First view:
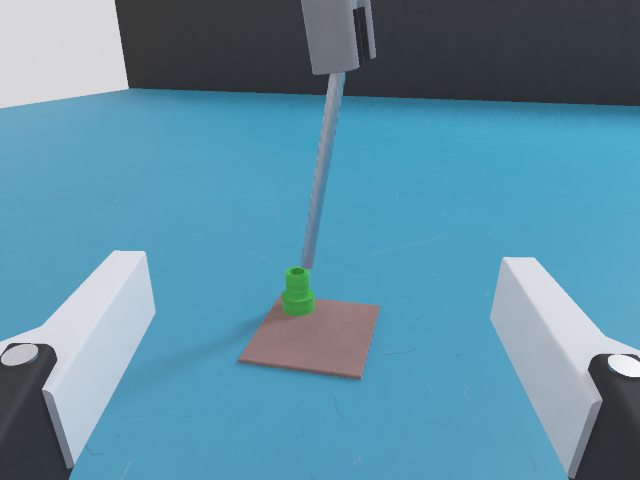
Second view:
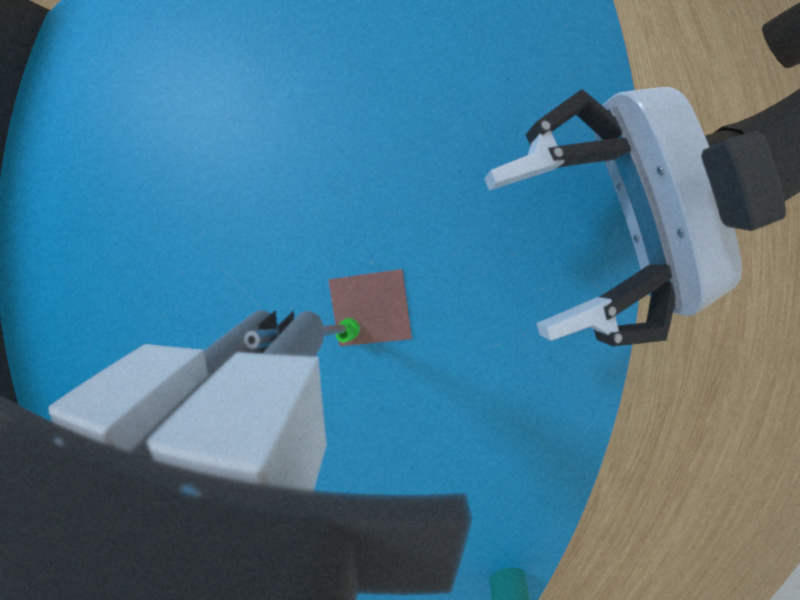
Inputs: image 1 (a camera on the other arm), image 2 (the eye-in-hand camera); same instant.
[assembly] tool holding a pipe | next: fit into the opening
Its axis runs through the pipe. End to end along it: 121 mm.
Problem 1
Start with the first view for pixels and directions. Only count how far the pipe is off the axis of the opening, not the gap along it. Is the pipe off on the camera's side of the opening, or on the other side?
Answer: the camera's side
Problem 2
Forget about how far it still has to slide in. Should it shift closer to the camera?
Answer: No
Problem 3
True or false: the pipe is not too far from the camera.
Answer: True
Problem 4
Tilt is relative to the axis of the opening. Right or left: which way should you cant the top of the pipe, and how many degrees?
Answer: Left, 10 degrees
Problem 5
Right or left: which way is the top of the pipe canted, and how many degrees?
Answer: Right, 10 degrees
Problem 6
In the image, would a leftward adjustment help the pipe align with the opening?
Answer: Yes
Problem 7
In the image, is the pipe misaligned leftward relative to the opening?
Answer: No
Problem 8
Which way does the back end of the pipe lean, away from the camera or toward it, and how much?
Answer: Toward the camera, 6 degrees.
